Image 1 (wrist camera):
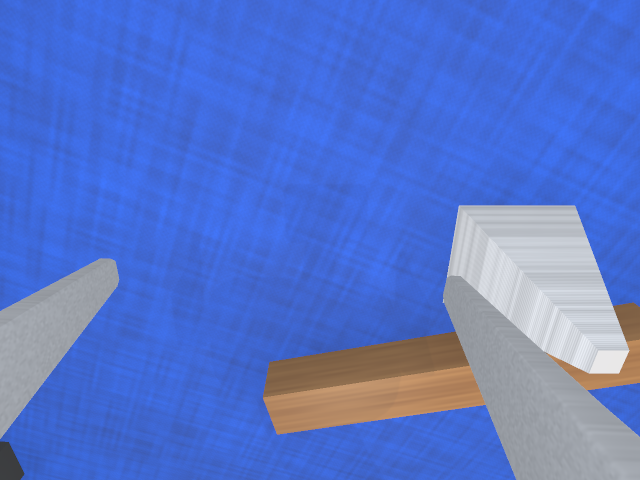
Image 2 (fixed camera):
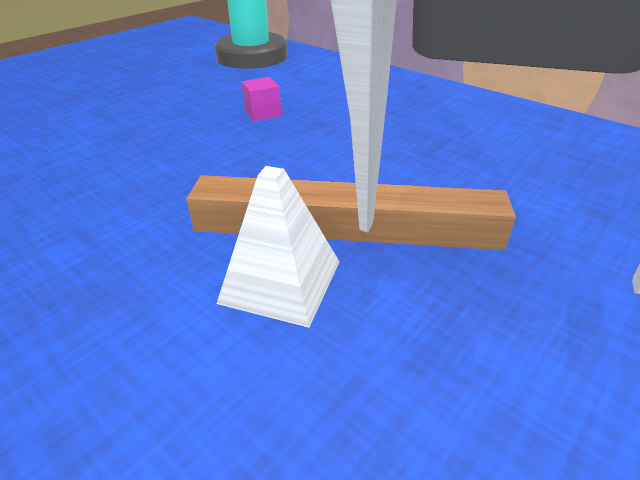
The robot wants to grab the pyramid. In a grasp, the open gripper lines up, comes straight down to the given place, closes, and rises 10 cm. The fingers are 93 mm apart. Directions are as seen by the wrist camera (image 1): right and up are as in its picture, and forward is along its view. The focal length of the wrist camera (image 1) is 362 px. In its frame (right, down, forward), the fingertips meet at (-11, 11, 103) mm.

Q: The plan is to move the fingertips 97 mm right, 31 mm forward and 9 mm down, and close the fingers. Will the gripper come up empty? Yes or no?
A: No

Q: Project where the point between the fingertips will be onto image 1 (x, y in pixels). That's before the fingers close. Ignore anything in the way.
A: (553, 293)

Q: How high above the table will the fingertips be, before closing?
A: 46 mm
